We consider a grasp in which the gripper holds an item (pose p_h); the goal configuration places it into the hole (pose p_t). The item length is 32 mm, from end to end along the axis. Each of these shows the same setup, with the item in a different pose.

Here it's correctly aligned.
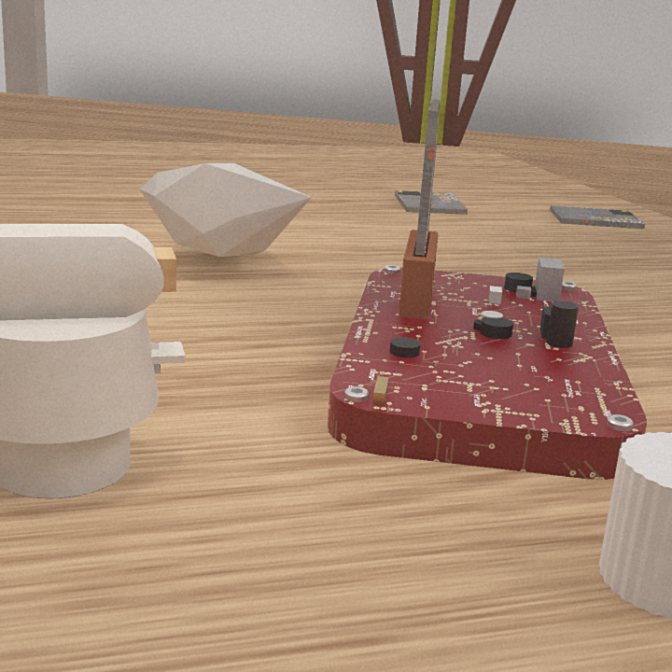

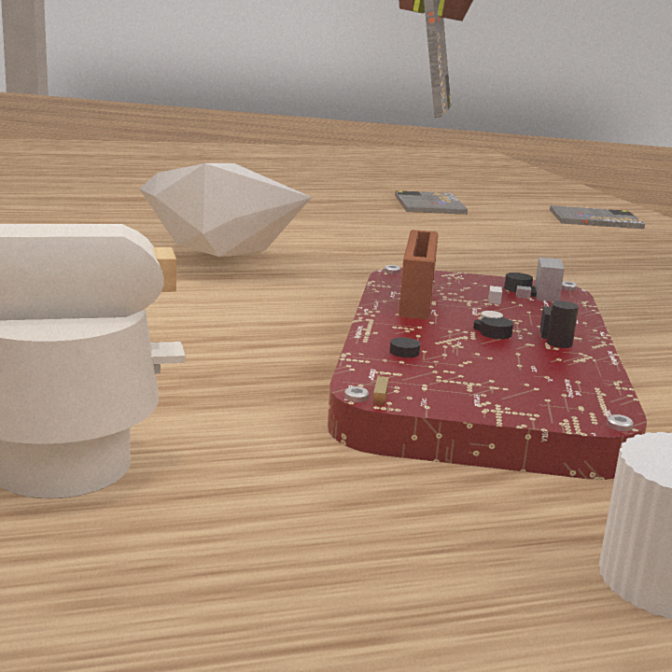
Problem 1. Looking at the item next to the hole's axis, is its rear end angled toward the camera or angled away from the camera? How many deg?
1 degree away
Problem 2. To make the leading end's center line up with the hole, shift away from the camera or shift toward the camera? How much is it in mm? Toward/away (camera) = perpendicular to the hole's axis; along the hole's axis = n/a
28.3 mm toward

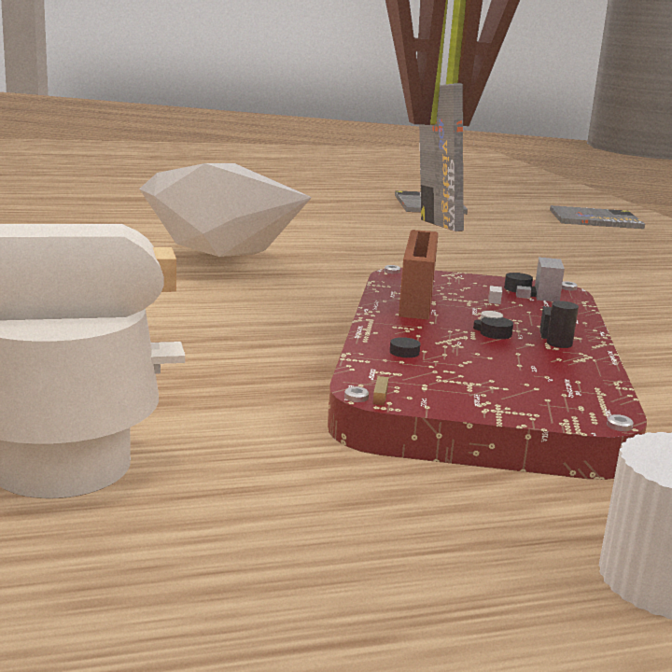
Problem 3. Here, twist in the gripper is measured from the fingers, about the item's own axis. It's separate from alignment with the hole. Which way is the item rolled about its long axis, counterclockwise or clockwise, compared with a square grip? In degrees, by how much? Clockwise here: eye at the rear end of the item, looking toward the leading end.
0 degrees
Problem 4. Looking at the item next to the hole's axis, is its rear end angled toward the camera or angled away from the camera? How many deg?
5 degrees away
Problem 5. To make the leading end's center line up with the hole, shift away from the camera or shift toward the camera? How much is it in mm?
2.2 mm toward

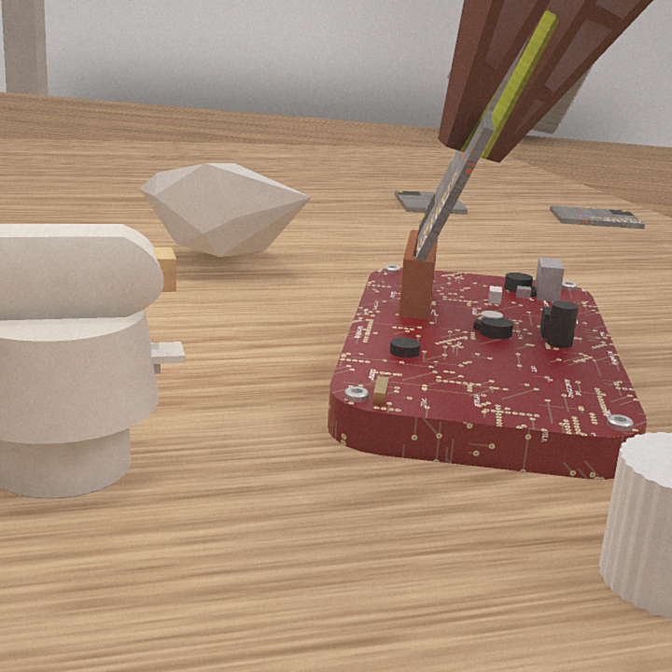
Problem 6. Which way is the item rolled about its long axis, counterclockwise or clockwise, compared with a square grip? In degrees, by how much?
30 degrees clockwise
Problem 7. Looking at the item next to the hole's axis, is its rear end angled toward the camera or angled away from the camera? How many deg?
6 degrees toward
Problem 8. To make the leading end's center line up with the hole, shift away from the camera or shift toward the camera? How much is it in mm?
6.7 mm away

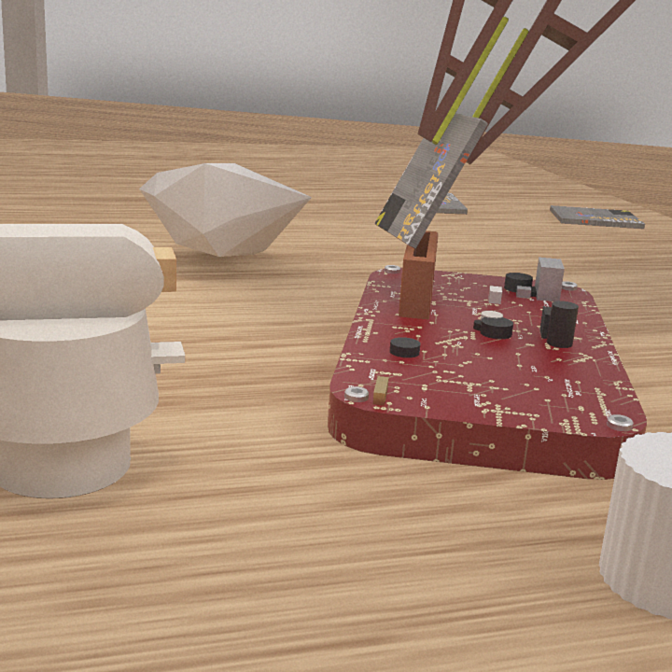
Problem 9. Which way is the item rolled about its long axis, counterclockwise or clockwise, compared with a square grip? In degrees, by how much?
23 degrees counterclockwise
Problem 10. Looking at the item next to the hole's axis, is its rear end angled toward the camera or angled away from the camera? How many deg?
13 degrees away
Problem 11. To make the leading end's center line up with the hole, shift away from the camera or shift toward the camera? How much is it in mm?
1.7 mm toward

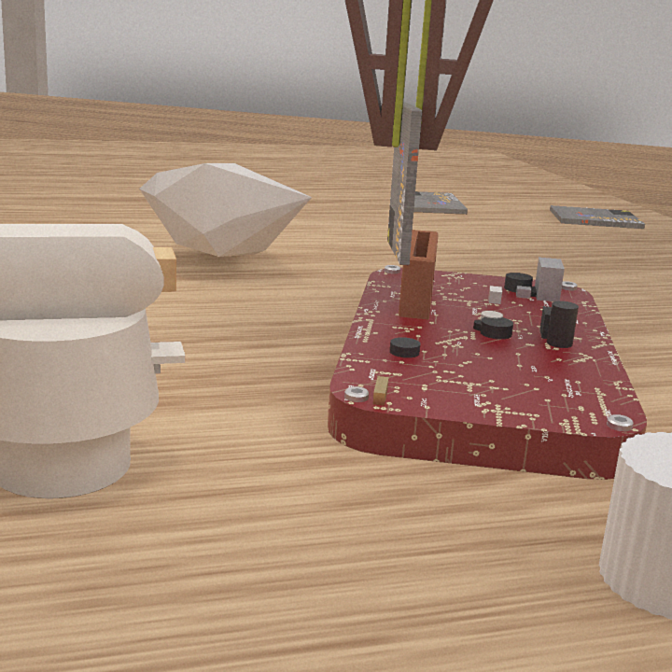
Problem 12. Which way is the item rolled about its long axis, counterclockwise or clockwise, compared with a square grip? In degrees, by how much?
11 degrees counterclockwise
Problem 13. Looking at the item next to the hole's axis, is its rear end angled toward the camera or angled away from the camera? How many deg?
2 degrees away
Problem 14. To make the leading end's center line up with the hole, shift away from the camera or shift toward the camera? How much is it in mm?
12.9 mm away

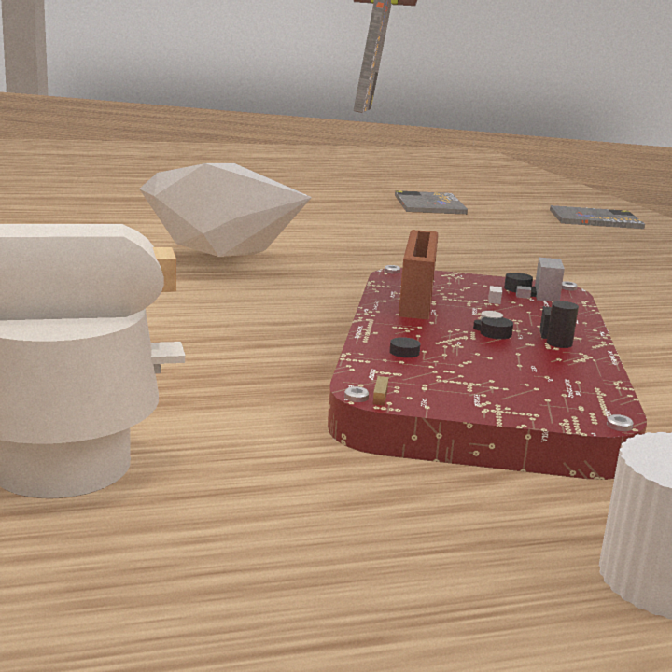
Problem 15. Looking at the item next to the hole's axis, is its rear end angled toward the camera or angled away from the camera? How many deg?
3 degrees away
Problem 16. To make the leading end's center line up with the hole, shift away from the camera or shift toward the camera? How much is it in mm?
3.1 mm toward

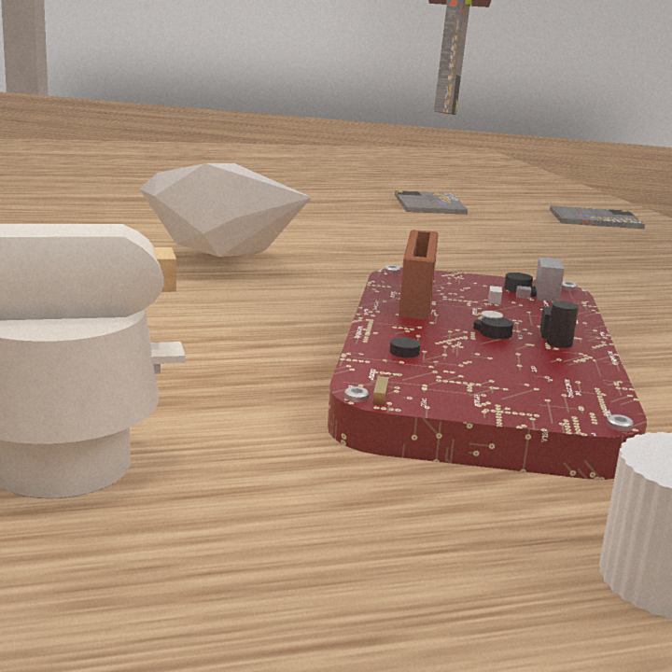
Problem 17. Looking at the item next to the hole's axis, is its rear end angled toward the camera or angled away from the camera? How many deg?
6 degrees away
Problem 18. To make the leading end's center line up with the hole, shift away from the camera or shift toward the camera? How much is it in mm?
2.4 mm toward
